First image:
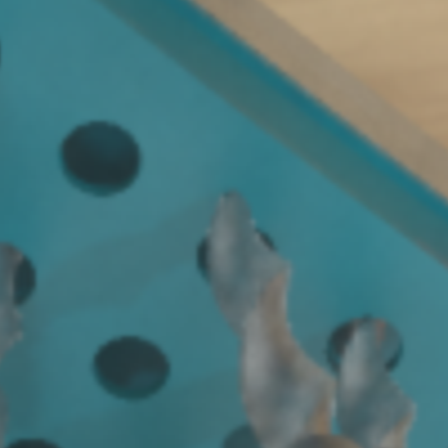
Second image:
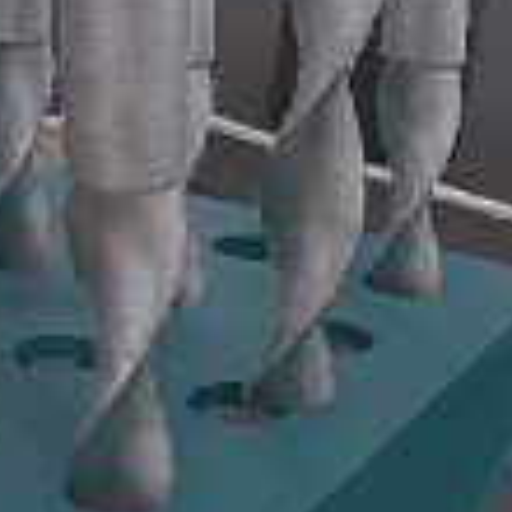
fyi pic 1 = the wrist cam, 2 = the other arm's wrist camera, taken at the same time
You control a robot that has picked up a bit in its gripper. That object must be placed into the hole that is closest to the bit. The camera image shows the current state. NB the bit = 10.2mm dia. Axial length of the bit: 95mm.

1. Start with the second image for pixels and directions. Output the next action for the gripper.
Swing the bit's tail end 2° left and 7° away from the camera, pivoting on its leading end. Move the bit 5 mm left and 1 mm toward the camera. Then slide it straight in.
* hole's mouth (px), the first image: [236, 259]
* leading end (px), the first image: [235, 224]
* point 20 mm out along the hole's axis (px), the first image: [239, 342]
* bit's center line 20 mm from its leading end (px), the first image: [260, 303]
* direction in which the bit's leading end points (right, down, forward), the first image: [-0.24, -0.30, 0.92]
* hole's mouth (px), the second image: [237, 403]
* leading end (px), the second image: [287, 397]
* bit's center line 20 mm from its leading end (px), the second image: [308, 221]
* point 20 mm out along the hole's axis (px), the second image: [247, 216]
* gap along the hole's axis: 0 mm
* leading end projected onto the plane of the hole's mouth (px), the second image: [287, 400]
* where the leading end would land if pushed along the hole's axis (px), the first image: [235, 223]
